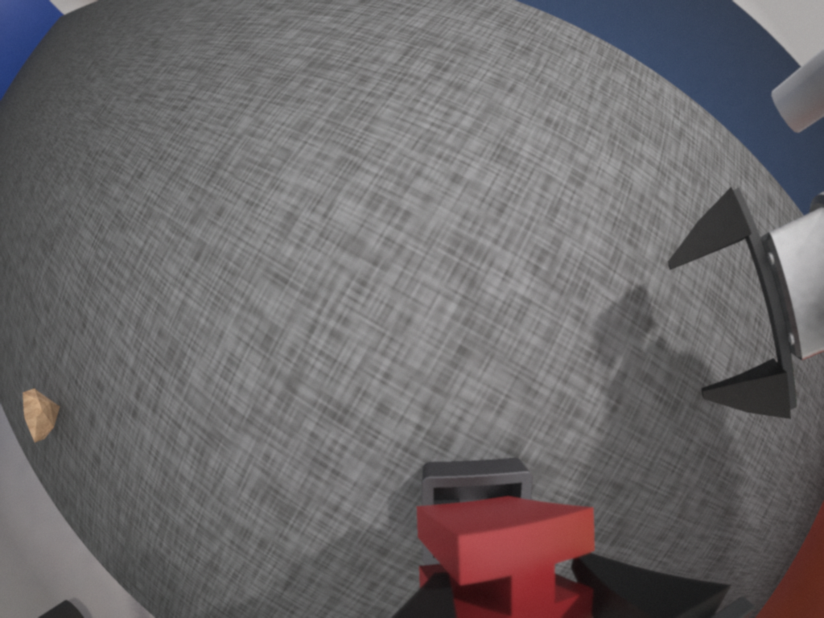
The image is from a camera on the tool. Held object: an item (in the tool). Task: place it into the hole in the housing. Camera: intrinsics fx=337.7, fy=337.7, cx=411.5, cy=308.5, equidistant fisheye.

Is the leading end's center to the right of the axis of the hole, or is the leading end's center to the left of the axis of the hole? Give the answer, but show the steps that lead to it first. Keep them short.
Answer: Leading end at (466, 546), hole at (476, 523)
Gap along the axis ≈ 20.5 mm
Pushed straight in, it lands at (461, 521)
Its miss has a component of 14.6 px left
Scale that way ≈ 2.3 px/mm
Offset = 14.6 / 2.3 = 6.3 mm
So: left

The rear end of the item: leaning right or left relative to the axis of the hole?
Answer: right

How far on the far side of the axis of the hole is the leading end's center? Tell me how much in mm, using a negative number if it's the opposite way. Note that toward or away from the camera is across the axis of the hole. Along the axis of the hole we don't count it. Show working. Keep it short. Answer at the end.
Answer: Leading end at (466, 546), hole at (476, 523)
Gap along the axis ≈ 20.5 mm
Pushed straight in, it lands at (461, 521)
Its miss has a component of 5.1 px to the near side
Scale that way ≈ 1.83 px/mm
Offset = 5.1 / 1.83 = 2.8 mm
So: -2.8

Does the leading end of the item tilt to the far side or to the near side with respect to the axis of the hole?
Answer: far side
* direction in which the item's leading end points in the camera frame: [-0.16, 0.43, 0.89]
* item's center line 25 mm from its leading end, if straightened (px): (472, 586)
